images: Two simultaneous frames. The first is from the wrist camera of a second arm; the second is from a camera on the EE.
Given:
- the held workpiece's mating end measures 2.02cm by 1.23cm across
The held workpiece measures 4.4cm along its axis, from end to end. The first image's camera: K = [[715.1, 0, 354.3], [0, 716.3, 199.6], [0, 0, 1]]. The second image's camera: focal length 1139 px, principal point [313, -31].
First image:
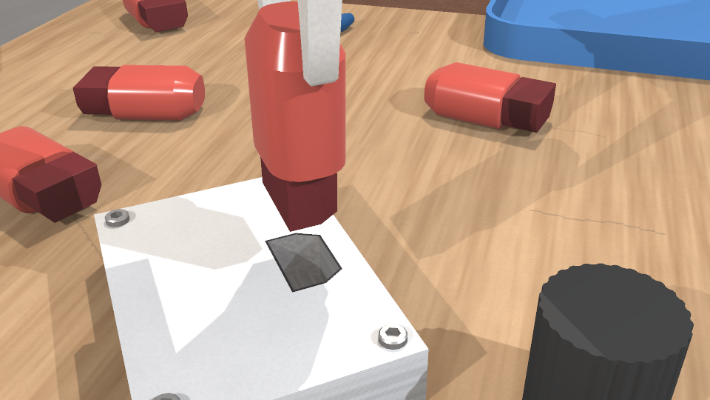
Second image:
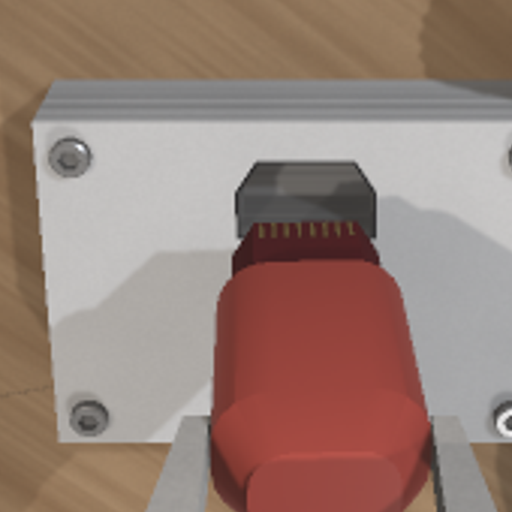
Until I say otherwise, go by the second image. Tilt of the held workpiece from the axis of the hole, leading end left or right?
left
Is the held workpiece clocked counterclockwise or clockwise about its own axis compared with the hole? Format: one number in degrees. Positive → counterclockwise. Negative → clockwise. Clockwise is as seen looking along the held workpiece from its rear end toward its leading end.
0.0
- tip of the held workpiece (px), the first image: [301, 201]
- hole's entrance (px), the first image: [304, 258]
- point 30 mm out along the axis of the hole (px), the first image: [297, 149]
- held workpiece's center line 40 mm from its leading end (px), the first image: [293, 36]
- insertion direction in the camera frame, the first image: [0.02, 0.84, 0.55]
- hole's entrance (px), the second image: [305, 200]
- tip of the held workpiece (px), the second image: [305, 260]
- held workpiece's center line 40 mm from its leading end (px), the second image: [322, 468]
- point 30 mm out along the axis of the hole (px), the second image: [304, 319]
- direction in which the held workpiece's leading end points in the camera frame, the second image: [-0.05, -0.31, 0.95]
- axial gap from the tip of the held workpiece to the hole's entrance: 17 mm
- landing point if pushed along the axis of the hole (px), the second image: [305, 200]
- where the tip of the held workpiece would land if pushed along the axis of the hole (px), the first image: [305, 258]
